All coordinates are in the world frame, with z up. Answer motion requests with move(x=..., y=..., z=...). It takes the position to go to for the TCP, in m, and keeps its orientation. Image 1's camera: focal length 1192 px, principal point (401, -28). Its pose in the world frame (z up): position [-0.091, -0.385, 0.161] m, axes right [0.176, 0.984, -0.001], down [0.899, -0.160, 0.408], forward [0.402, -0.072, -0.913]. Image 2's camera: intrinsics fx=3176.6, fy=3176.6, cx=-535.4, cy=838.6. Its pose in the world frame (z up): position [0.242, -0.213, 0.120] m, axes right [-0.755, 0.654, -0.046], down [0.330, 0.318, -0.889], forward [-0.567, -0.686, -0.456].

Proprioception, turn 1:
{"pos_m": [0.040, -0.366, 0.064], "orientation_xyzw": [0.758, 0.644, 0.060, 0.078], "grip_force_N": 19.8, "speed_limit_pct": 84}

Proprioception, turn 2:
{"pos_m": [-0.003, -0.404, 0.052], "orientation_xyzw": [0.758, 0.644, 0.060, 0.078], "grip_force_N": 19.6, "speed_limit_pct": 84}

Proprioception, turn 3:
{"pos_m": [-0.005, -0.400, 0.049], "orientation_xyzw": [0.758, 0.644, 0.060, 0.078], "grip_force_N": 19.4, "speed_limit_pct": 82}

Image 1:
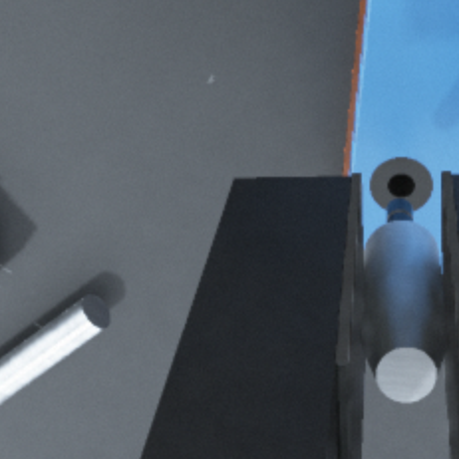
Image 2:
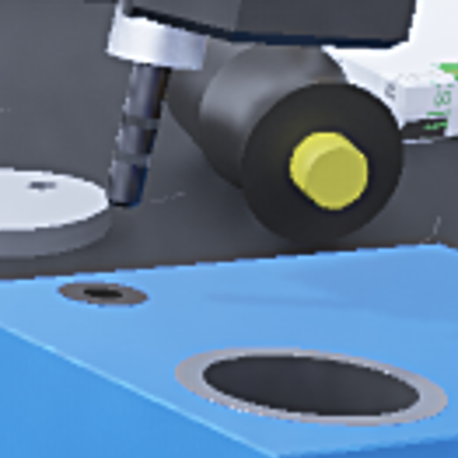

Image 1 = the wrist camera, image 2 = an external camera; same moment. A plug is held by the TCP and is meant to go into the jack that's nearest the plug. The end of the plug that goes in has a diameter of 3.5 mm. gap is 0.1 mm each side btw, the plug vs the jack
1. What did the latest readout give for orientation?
[0.758, 0.644, 0.060, 0.078]
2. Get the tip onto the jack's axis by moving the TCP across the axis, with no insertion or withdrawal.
move(x=-0.004, y=-0.400, z=0.049)
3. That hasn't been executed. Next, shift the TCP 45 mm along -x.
move(x=-0.050, y=-0.400, z=0.049)
